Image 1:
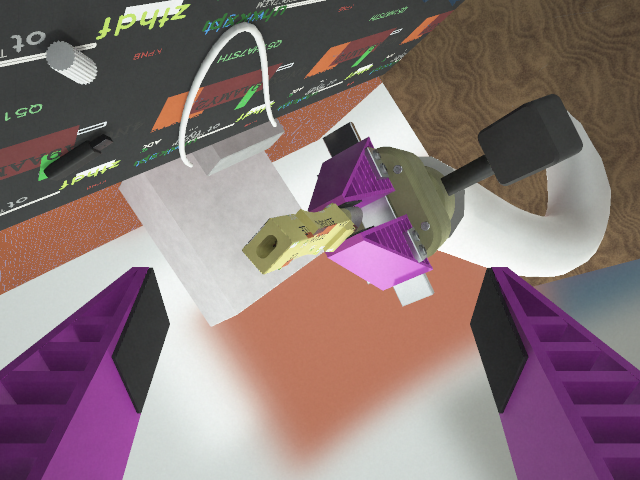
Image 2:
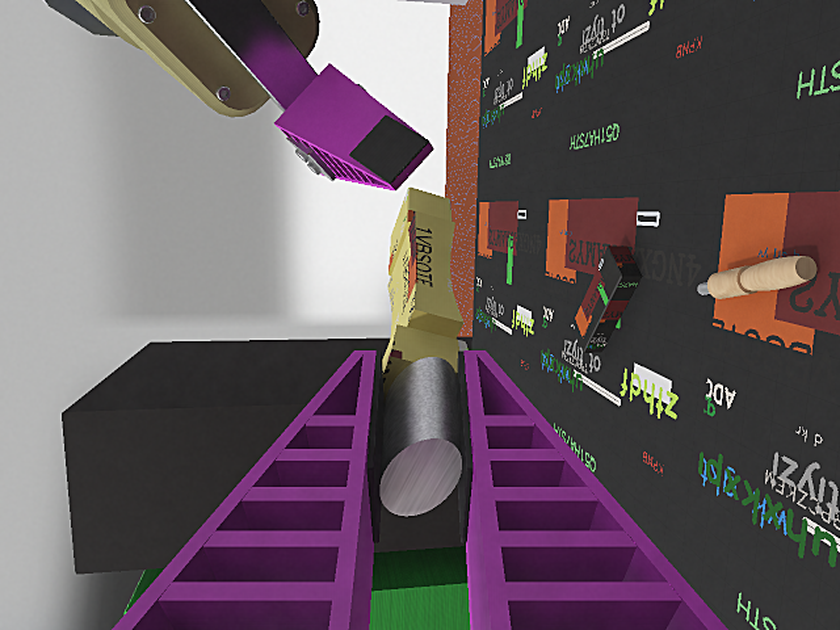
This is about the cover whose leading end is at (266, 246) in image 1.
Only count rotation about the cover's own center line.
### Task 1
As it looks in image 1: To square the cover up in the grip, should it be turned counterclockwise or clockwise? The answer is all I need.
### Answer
Clockwise
